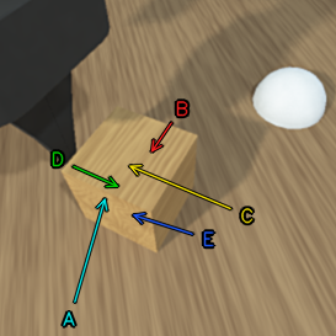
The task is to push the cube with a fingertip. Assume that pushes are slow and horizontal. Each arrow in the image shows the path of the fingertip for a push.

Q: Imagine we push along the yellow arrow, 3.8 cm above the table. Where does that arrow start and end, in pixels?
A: From (230, 208) to (130, 166)

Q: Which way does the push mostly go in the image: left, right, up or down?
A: left

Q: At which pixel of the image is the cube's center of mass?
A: (137, 179)

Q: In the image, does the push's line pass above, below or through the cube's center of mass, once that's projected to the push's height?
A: Through it

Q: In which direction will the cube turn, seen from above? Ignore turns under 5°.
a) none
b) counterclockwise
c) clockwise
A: a
